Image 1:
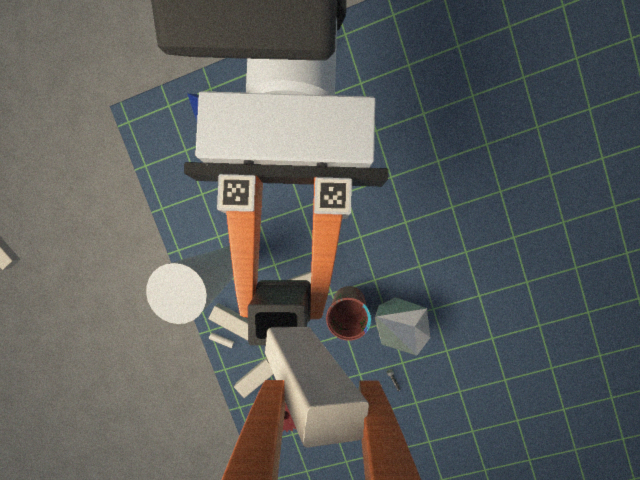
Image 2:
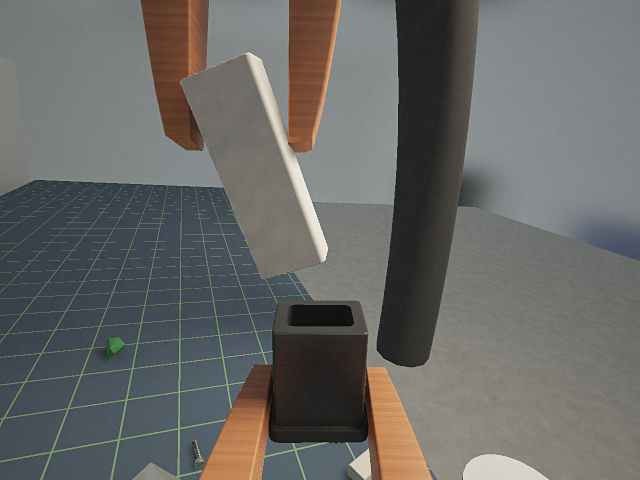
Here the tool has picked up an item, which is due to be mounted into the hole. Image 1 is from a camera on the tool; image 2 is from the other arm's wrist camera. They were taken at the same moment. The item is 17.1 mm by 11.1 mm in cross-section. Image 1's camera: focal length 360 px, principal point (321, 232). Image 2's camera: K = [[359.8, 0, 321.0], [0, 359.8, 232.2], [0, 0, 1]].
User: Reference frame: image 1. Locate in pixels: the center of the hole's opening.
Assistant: (276, 325)
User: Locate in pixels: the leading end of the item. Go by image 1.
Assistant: (288, 341)
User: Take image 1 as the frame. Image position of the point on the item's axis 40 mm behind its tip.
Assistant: (325, 403)
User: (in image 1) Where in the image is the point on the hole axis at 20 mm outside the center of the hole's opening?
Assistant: (269, 347)
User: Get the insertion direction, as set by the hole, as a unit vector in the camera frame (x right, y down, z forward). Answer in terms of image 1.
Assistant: [0.00, -0.15, 0.99]
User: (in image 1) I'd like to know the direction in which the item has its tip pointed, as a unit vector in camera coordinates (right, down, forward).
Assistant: [-0.34, -0.15, 0.93]
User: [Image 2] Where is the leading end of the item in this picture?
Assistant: (295, 263)
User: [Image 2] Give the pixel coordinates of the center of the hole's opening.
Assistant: (319, 315)
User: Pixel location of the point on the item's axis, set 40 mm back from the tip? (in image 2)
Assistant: (236, 108)
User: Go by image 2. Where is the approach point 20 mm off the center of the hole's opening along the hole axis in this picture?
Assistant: (321, 244)
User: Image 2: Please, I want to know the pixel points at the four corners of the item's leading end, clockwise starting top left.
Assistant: (270, 263), (328, 247), (325, 262), (260, 280)
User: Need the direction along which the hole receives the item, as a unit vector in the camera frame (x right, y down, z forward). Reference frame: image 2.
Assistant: [-0.02, 0.96, 0.27]
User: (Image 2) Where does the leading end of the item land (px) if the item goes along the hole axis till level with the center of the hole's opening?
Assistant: (295, 315)
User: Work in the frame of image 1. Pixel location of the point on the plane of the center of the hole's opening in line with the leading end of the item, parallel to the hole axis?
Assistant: (291, 325)
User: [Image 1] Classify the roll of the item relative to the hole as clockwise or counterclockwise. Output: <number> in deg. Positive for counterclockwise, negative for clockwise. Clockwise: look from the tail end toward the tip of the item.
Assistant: -7.1
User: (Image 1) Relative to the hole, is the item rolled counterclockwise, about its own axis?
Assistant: no
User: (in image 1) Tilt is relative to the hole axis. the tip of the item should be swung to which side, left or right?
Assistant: right
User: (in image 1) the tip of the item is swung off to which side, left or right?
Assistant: left
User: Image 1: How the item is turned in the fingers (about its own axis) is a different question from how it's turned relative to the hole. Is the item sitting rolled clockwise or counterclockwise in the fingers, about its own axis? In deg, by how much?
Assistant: clockwise, 7.2°
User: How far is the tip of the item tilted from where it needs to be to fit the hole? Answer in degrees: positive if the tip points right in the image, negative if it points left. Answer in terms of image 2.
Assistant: +19.8°
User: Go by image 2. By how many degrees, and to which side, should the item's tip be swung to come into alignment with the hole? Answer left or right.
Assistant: 19.8 degrees, left
